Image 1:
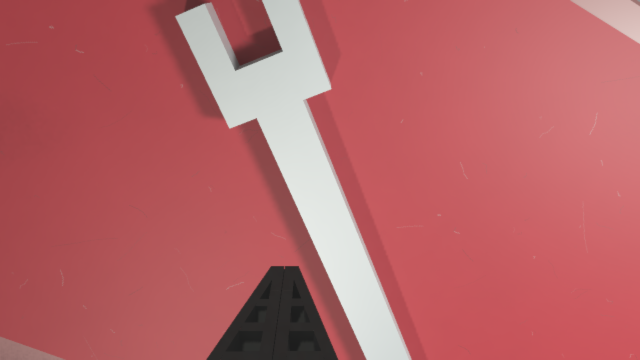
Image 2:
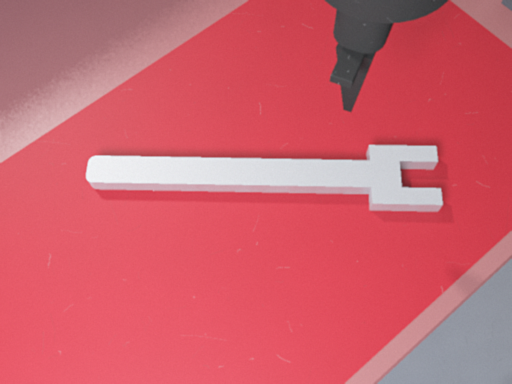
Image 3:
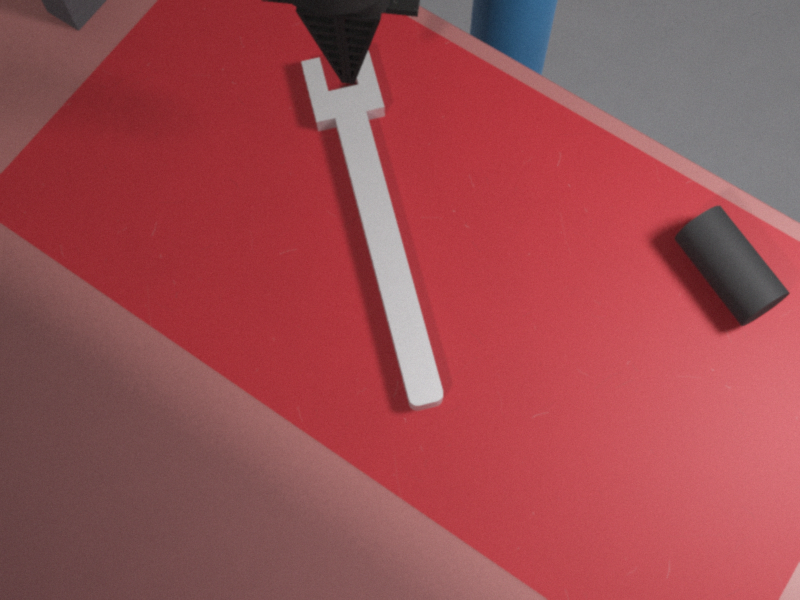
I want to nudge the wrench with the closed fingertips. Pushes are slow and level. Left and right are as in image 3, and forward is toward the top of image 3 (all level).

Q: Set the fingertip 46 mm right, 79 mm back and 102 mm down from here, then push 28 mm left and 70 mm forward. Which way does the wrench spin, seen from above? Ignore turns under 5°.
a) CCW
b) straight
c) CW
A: b
